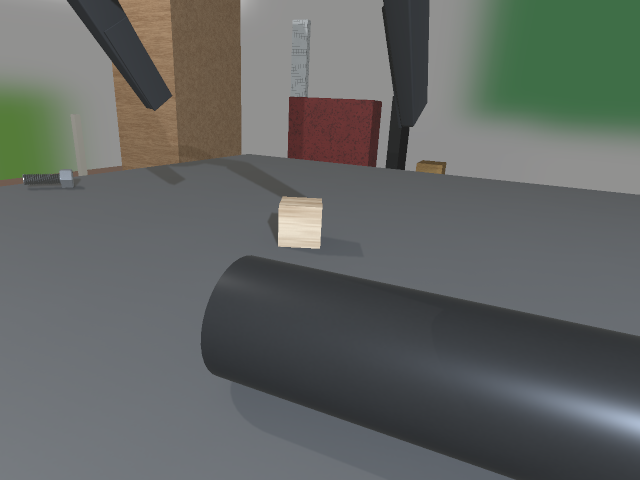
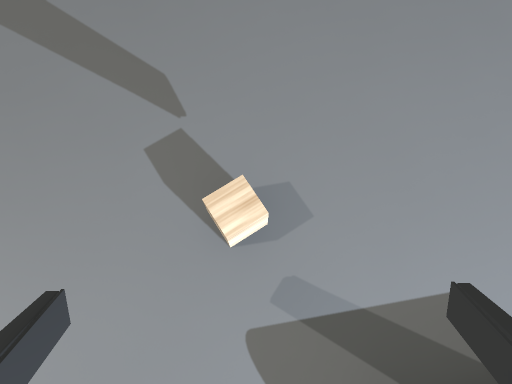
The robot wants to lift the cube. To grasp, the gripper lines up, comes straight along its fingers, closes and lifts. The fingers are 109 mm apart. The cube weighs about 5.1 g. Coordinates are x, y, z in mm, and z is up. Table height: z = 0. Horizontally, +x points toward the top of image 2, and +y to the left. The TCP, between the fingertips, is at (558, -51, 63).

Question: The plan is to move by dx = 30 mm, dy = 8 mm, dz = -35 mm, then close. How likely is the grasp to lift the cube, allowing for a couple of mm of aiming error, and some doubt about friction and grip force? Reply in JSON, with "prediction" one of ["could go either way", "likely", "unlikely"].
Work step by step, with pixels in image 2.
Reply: Open fingertips: (98, 229) and (375, 223)
Their height above the table: 28 mm
Way in: clear.
Between the pads: nothing. They close 5 mm short of it.
Answer: {"prediction": "unlikely"}
